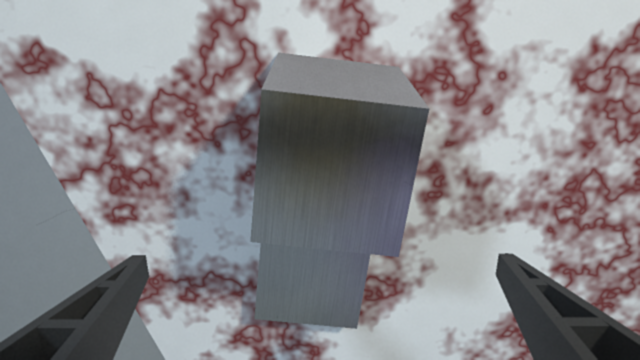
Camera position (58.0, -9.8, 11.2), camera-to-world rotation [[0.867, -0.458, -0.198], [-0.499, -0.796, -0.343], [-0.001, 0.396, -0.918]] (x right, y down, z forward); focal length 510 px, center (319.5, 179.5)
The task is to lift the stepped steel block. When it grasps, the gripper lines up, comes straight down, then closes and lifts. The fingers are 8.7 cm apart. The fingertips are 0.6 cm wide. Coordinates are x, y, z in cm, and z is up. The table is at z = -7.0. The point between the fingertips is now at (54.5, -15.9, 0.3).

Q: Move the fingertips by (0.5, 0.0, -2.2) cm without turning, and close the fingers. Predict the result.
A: It's held firmly, and lifts cleanly.
